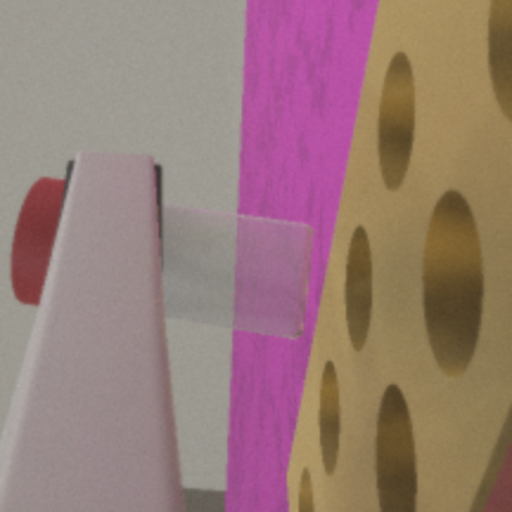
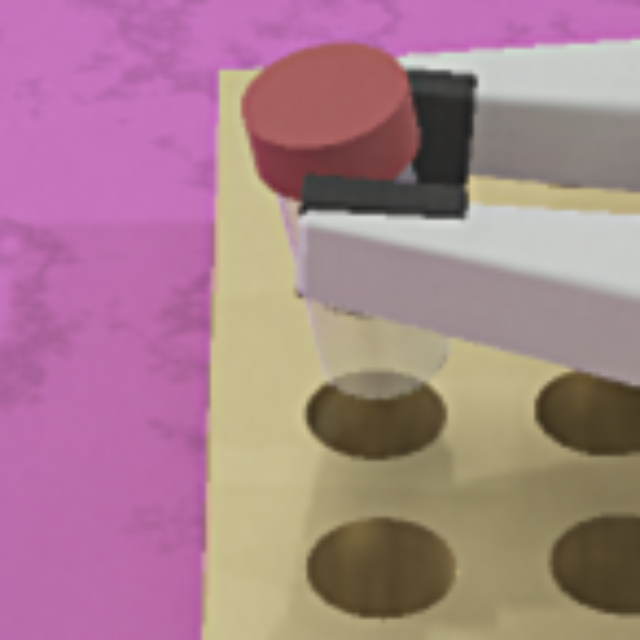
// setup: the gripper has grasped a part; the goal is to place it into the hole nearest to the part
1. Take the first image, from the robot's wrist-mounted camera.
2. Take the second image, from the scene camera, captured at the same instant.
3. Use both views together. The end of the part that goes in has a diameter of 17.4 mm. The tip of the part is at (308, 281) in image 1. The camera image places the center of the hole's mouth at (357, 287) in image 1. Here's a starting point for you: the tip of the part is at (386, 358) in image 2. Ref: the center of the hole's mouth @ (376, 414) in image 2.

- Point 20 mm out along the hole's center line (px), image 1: (228, 278)
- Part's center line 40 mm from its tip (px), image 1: (59, 243)
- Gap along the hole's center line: 8.0 mm
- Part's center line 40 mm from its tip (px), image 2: (329, 120)
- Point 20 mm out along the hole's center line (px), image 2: (376, 294)
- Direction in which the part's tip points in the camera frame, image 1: [0.97, 0.11, -0.23]
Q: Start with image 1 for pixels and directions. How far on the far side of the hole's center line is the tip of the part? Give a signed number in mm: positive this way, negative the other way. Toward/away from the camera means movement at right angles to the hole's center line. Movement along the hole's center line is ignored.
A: -2.3
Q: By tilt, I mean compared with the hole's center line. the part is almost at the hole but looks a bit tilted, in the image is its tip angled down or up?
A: its tip is angled down.
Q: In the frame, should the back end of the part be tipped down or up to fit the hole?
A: down
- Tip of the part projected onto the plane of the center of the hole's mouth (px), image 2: (386, 405)
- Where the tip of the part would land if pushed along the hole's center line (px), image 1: (361, 285)
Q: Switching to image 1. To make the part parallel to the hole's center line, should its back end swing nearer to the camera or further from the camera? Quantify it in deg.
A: Nearer, 9.9°
